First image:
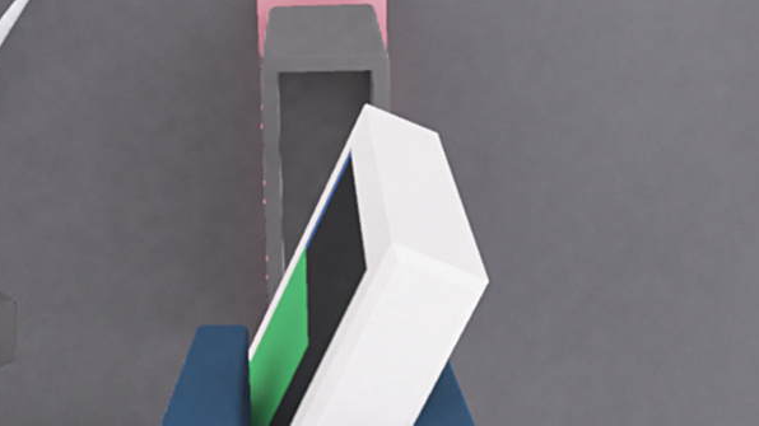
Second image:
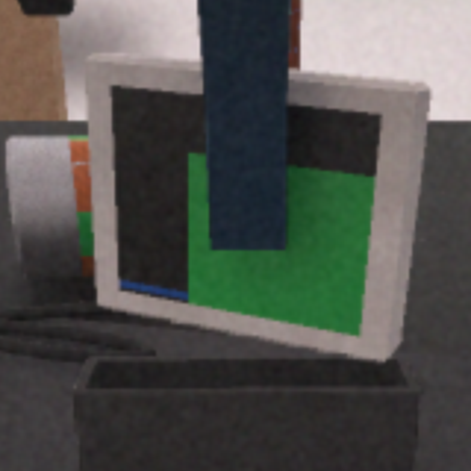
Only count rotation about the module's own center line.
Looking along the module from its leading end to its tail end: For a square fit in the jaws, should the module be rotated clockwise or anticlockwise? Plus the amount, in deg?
clockwise, 24.8 deg
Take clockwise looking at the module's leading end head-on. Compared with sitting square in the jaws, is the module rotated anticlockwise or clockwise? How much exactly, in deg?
anticlockwise, 24.8 deg
